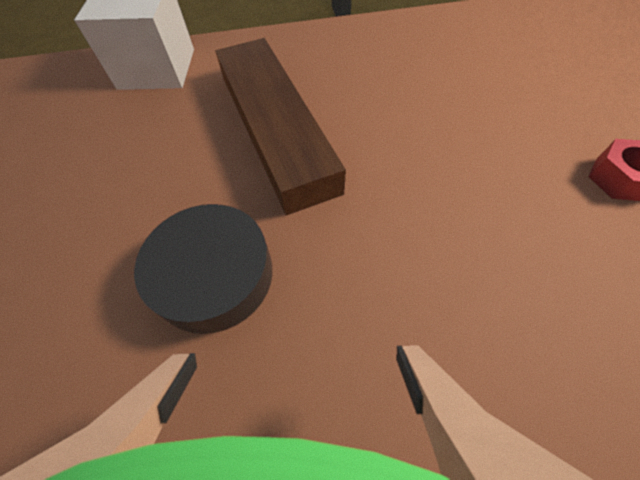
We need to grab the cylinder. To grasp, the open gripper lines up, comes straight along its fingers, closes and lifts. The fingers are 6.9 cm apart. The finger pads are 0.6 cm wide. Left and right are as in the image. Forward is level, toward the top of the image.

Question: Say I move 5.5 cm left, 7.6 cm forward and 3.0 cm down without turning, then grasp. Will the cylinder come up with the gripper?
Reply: No

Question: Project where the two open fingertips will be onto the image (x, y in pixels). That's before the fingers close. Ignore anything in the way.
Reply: (138, 222) and (266, 217)
